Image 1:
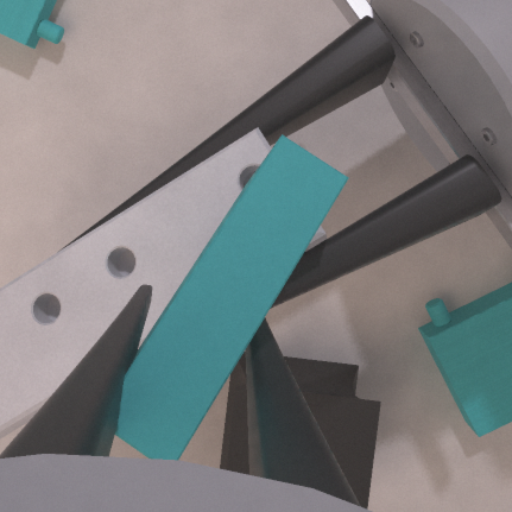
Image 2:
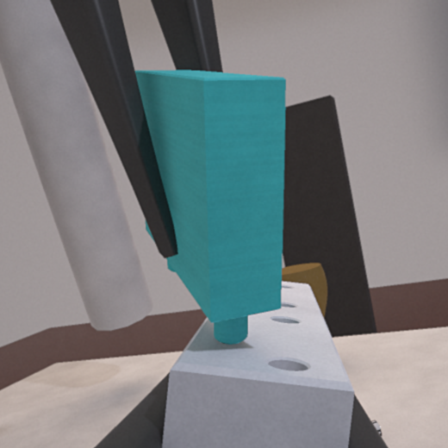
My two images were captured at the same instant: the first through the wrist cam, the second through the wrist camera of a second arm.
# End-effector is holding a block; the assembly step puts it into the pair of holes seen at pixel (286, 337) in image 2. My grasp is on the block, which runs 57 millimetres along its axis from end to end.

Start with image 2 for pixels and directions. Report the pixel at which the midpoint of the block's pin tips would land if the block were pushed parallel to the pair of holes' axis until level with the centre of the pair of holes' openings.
(199, 320)
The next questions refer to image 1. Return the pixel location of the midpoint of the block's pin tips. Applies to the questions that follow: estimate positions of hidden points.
(198, 310)
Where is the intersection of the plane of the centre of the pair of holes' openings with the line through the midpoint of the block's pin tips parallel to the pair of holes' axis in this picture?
(202, 310)
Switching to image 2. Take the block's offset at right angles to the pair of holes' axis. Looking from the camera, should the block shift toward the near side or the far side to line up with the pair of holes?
Near side
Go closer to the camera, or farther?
Closer.
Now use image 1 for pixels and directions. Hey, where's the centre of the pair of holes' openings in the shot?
(186, 221)
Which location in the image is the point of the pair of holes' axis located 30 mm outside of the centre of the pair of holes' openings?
(160, 207)
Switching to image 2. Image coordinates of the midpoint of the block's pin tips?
(202, 297)
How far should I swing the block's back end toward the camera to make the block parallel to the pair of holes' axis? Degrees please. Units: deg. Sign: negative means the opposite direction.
-17
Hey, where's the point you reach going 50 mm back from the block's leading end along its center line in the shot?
(195, 102)
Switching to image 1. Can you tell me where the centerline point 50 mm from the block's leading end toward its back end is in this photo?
(225, 294)
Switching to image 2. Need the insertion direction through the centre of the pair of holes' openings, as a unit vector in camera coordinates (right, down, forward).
[-0.11, 0.99, 0.05]
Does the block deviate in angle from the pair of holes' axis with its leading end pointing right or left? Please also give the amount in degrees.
Right, 6°
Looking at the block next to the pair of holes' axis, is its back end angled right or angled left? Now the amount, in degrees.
Left, 6°
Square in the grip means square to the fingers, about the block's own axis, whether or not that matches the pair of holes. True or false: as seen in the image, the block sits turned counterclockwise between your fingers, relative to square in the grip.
False
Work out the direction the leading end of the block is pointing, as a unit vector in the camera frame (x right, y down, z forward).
[-0.01, 0.94, 0.33]
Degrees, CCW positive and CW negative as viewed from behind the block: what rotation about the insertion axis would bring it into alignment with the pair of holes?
-27°
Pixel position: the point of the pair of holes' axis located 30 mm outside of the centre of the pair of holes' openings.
(300, 217)
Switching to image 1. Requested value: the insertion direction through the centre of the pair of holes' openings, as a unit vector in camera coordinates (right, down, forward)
[0.20, 0.20, 0.96]
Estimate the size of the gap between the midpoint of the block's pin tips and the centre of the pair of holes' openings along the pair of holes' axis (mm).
6.0 mm
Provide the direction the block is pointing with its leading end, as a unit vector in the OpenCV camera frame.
[-0.09, 0.27, 0.96]
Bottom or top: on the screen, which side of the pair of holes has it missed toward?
bottom
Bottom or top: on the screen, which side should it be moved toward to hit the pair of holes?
top
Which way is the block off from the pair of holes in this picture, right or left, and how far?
Right, 4.4 mm
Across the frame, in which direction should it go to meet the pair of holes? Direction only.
left
